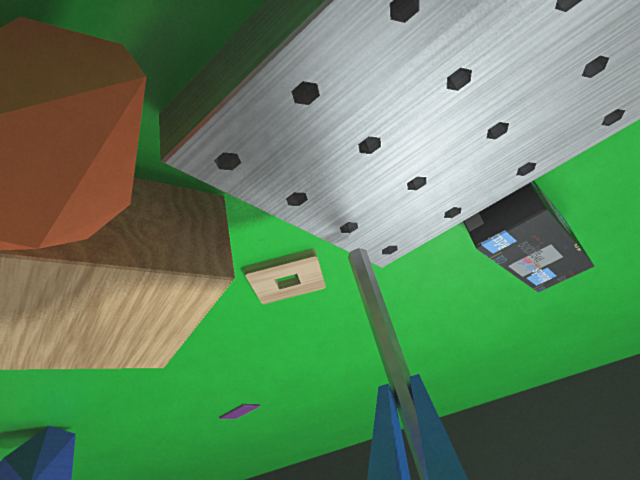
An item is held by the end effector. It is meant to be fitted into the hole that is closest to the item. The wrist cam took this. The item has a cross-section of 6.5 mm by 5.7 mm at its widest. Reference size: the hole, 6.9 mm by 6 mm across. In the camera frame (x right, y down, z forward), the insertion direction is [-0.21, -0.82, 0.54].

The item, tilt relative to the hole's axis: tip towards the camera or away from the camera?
towards

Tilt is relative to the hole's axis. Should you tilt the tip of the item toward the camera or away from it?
away

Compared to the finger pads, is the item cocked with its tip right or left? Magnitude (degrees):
1° left

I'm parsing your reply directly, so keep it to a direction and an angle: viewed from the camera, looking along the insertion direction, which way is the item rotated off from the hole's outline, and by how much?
clockwise 20°

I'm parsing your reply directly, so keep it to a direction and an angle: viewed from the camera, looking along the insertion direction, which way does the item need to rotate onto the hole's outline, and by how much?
counterclockwise 20°

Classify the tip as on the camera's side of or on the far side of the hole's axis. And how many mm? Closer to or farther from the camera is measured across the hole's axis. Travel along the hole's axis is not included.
4 mm to the far side

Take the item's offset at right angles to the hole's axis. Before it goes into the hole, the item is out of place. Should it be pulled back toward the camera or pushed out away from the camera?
Pulled back

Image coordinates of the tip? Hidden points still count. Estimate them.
x=356, y=252

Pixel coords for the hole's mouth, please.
x=349, y=227

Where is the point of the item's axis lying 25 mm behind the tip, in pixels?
x=380, y=322

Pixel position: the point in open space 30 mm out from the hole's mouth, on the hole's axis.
x=374, y=309

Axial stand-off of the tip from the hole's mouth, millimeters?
7 mm

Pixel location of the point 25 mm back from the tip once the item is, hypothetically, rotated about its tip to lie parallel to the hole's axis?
x=378, y=322

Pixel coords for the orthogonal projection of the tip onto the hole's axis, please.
x=354, y=246

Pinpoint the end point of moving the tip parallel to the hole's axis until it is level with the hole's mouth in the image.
x=350, y=234
